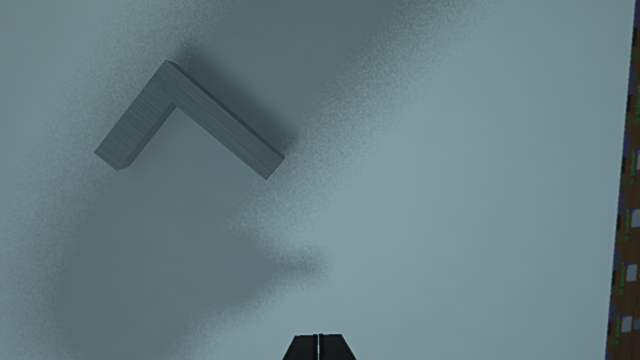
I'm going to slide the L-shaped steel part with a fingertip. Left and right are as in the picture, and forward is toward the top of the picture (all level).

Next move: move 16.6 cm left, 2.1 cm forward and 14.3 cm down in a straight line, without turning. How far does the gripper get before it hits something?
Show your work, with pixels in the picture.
Path of the gripper's tip: (318, 343) to (54, 175)
Height above the table: 16.7 cm to 2.4 cm
Nothing is in the way.
Answer: All the way
